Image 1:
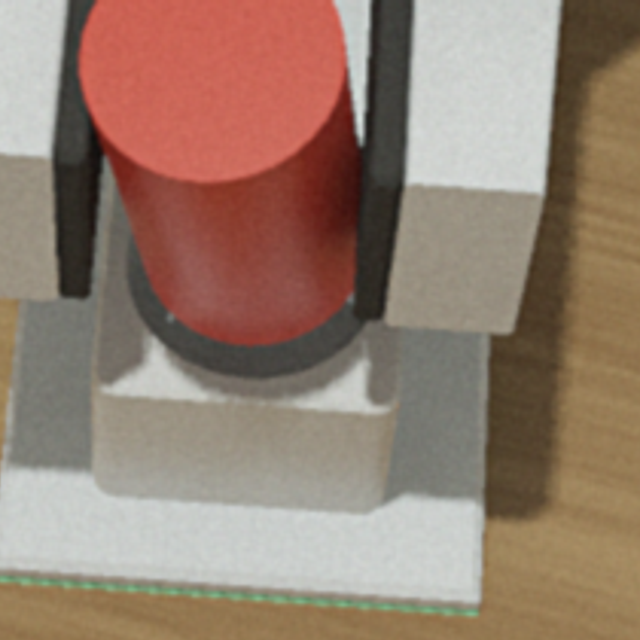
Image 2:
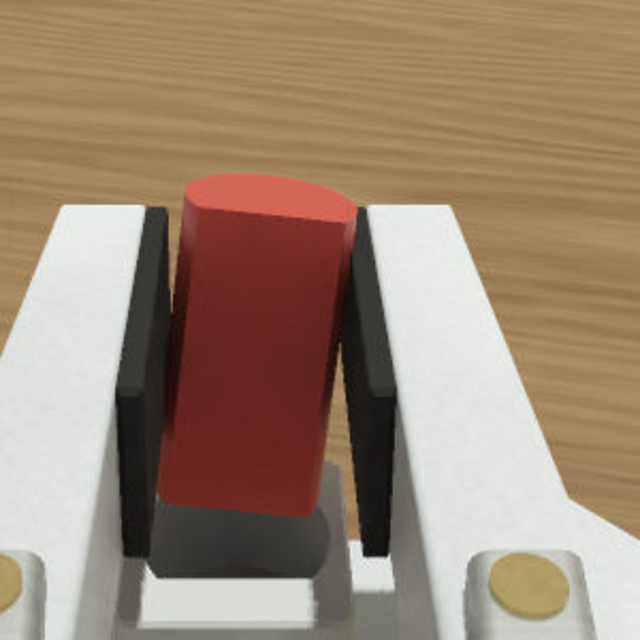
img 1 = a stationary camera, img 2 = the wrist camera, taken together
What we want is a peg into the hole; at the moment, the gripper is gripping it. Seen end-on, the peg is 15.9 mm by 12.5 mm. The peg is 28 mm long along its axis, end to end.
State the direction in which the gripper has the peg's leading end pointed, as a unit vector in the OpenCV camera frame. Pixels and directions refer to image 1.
[0.09, 0.21, 0.97]

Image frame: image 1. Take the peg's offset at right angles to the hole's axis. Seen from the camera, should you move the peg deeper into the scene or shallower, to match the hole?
Deeper

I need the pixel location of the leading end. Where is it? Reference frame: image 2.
(236, 484)

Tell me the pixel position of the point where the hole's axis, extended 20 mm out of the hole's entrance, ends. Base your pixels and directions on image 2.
(234, 358)

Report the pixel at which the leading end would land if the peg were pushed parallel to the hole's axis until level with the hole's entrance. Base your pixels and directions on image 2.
(236, 528)

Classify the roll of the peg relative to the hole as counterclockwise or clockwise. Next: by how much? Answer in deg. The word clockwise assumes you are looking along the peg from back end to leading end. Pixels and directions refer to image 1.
0°

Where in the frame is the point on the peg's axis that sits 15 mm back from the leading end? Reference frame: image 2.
(254, 336)

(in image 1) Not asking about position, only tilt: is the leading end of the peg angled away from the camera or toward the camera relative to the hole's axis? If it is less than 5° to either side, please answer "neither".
away

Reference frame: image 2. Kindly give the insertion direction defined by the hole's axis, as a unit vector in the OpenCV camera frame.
[0.00, 0.94, 0.34]

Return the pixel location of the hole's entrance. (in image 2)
(235, 534)

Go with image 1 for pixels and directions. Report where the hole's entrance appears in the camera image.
(254, 267)

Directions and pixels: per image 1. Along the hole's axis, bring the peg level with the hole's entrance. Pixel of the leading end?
(253, 276)

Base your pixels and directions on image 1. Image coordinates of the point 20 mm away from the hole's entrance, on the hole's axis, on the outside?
(265, 100)

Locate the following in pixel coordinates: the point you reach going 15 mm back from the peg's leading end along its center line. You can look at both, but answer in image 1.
(234, 147)

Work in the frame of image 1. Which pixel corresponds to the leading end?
(255, 235)

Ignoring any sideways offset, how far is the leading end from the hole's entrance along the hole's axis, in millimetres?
5.3 mm

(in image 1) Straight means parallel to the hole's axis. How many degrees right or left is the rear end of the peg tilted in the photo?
7° left.

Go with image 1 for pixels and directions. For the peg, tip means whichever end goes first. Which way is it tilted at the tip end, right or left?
right

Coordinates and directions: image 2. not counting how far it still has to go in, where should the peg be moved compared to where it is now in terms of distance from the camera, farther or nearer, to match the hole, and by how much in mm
nearer, 0.8 mm
